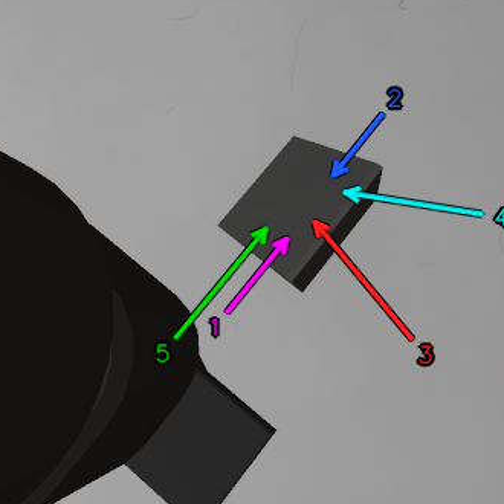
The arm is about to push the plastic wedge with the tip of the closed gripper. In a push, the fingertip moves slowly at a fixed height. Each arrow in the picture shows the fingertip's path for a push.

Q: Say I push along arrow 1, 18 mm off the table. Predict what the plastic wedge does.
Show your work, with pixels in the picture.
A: The push goes from (227, 311) to (286, 239).
In the picture, it goes mostly up.
The center of mass is at (307, 213).
The push's line passes through the center of mass.
Pushing up, through the center of mass, slides it with almost no turn.
Answer: It slides along with almost no turn.
